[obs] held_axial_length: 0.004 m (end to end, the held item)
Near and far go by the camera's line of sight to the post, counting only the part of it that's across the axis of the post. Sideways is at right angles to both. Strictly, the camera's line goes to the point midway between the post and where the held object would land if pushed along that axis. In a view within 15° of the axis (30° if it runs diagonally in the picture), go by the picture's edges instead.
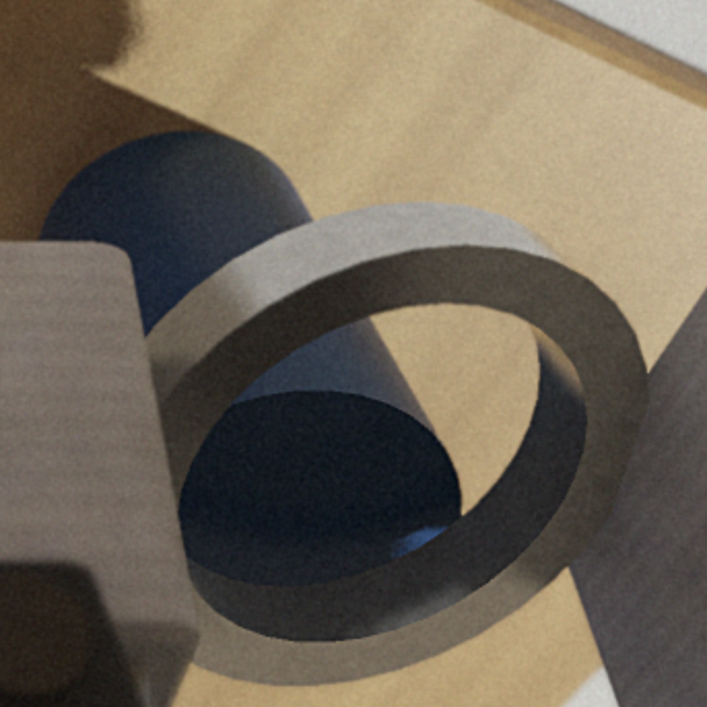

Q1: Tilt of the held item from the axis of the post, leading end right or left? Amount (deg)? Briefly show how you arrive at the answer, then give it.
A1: Leading end at (343, 431)
10 mm back along its center line: (447, 572)
If it were straight, that would be at (413, 572)
The difference has a component of 31.7 px right
At about 24.15 px/mm, that's 31.7 / 24.15 = 1.3 mm
Its back end leans asin(1.3 / 10) = 7° that way, so its leading end points left
Answer: Left, 7 deg

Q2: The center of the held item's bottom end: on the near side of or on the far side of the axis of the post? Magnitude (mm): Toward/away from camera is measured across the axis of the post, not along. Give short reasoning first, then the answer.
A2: Leading end at (343, 431), post at (285, 531)
Gap along the axis ≈ 3.1 mm
Pushed straight on, it lands at (324, 394)
Its miss has a component of 114.4 px to the near side
Scale that way ≈ 15.05 px/mm
Offset = 114.4 / 15.05 = 7.6 mm
Answer: Near side, 7.6 mm

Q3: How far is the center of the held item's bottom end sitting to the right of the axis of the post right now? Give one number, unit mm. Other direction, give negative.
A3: 4.6

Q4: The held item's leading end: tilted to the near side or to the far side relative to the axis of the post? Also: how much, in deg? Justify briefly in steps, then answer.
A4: Leading end at (343, 431)
10 mm back along its center line: (447, 572)
If it were straight, that would be at (413, 572)
The difference has a component of 13.9 px to the far side
At about 17.0 px/mm, that's 13.9 / 17.0 = 0.8 mm
Its back end leans asin(0.8 / 10) = 5° that way, so its leading end points to the near side
Answer: Near side, 5 deg

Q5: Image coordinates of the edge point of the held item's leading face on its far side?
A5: (409, 595)

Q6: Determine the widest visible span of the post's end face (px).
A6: 354 px

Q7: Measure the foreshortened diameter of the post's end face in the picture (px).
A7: 259 px

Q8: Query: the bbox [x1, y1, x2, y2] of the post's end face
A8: [113, 390, 462, 658]

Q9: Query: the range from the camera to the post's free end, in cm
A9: 9.1 cm

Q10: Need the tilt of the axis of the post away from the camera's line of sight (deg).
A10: 43 deg

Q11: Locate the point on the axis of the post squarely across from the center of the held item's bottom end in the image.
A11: (302, 570)
